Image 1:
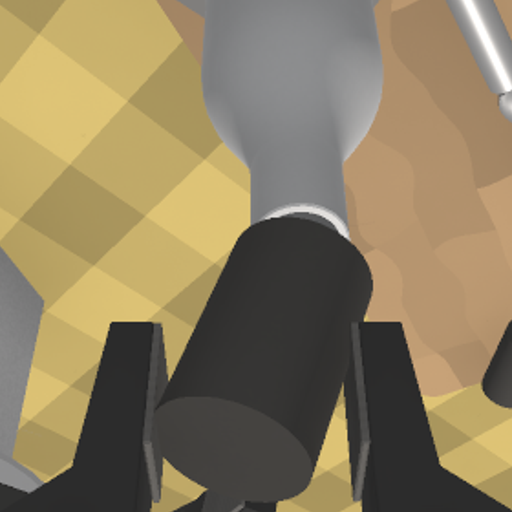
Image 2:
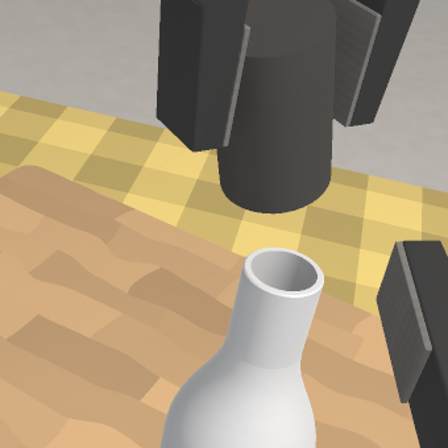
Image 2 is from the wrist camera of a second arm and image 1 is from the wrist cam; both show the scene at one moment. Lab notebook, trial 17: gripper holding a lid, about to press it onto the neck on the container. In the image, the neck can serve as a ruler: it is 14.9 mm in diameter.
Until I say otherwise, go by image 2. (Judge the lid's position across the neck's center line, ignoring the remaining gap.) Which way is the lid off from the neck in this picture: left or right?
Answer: left
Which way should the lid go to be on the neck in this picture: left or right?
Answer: right
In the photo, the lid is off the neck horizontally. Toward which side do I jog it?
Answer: The right side
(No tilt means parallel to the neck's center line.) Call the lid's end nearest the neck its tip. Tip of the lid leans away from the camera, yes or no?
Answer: Yes
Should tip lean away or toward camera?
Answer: toward
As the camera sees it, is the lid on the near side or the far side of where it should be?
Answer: the far side
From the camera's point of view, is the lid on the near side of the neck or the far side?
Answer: The far side.
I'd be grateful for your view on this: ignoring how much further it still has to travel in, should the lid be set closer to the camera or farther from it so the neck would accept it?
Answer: closer
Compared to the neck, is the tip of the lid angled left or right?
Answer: Right.
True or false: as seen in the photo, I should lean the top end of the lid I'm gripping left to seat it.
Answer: False
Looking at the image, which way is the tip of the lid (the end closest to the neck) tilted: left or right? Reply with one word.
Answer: right
